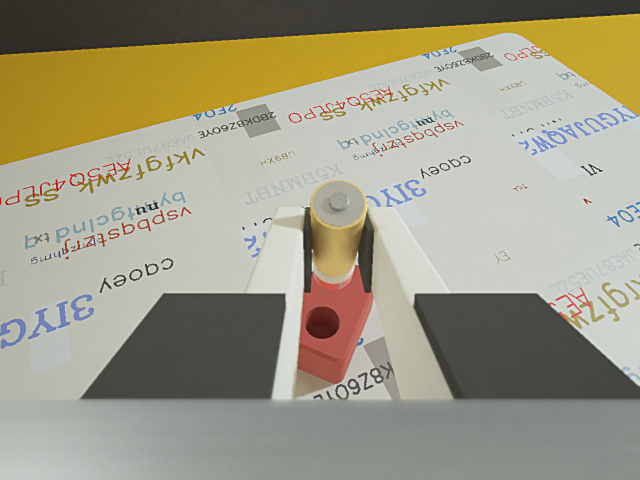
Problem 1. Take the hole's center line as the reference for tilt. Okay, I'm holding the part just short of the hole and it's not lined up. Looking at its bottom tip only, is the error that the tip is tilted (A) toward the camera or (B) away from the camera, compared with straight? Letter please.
B
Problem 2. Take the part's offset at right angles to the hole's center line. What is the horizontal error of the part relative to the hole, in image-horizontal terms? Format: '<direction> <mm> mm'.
right 3.6 mm
